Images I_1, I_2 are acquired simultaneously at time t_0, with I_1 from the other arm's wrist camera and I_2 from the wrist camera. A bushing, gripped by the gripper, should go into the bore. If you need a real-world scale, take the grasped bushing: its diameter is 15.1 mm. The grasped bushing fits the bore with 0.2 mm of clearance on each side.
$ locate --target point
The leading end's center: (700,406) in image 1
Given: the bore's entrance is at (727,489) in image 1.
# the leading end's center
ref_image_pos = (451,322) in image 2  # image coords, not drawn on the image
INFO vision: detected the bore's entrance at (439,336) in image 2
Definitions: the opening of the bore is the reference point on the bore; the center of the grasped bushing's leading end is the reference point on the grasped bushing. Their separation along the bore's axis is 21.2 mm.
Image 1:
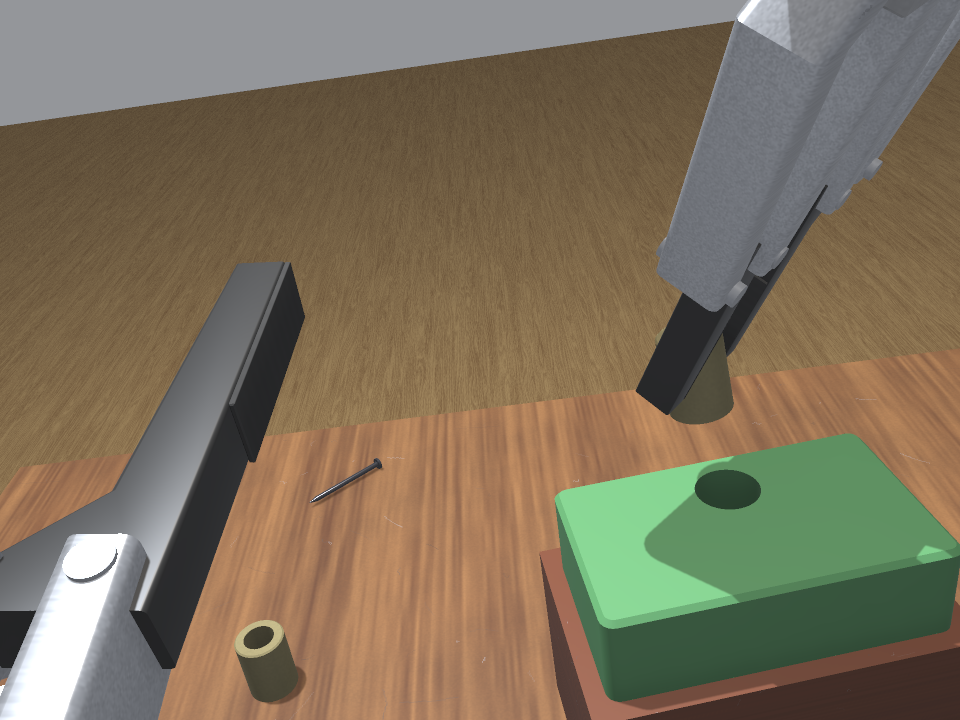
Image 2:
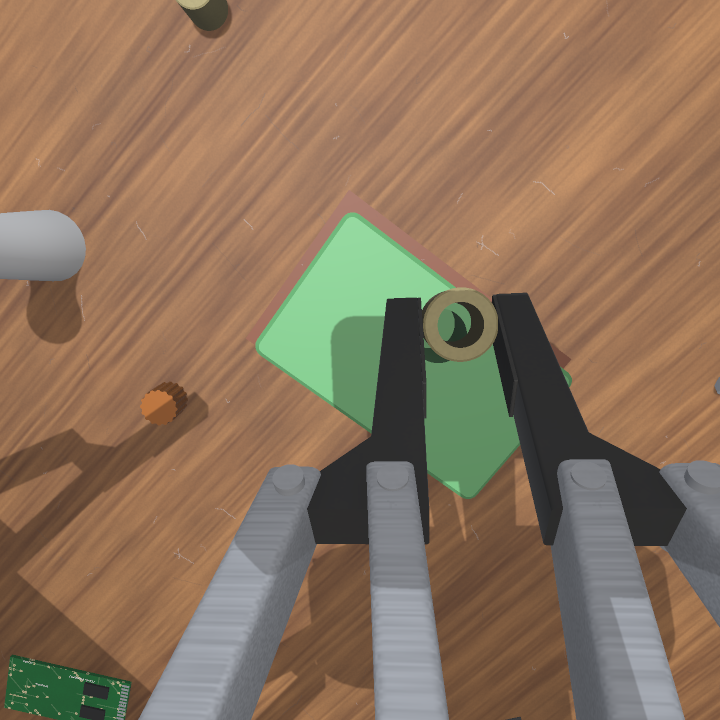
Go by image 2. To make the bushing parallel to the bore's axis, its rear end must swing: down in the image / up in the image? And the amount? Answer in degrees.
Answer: 6.8 deg down

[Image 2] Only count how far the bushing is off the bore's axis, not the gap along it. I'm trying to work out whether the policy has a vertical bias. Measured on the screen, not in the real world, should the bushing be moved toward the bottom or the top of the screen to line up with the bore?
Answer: Bottom

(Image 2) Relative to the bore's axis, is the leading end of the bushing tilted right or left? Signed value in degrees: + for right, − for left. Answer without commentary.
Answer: 3.3

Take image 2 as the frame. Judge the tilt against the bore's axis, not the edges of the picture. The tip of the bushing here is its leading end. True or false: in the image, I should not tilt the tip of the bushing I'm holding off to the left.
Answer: False
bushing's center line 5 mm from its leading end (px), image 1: (697,388)
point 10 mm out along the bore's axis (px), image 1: (727,455)
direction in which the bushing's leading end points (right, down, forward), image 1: [0.26, 0.86, 0.43]
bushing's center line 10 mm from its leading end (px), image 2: (455,323)
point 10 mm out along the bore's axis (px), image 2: (444,342)
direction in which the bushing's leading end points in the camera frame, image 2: [0.09, -0.10, 0.99]
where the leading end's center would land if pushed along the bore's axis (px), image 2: (439,311)
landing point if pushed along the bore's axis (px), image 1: (702,478)
